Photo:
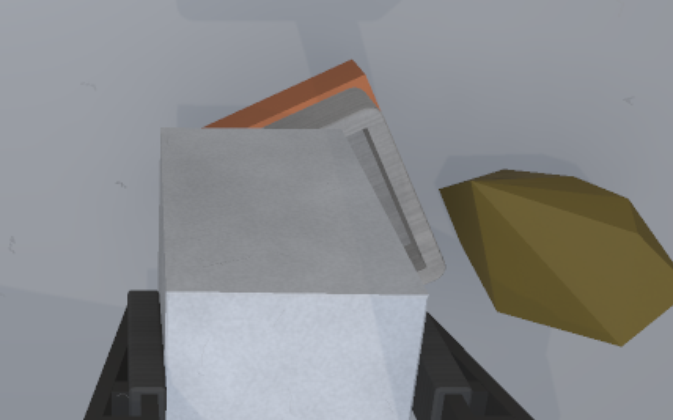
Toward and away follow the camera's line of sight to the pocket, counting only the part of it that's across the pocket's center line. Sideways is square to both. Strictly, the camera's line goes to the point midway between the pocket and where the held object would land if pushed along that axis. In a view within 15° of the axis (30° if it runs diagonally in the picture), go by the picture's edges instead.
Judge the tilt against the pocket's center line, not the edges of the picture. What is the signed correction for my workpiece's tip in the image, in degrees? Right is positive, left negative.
-2°
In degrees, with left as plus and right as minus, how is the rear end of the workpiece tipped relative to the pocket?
+2°
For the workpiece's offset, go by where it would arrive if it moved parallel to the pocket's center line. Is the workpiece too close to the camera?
Yes.
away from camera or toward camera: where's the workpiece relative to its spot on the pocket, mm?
toward camera, 18.7 mm
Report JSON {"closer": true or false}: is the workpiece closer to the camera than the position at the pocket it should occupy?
{"closer": true}
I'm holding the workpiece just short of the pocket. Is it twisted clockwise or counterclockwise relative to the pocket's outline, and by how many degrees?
Clockwise, 26 degrees.
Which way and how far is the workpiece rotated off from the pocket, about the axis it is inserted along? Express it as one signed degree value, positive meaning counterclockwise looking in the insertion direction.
-26°
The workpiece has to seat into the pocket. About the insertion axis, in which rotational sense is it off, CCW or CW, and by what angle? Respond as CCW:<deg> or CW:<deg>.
CW:26
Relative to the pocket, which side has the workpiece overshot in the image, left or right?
Left
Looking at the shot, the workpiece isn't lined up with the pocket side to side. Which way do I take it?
Right
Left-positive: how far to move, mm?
-15.1 mm
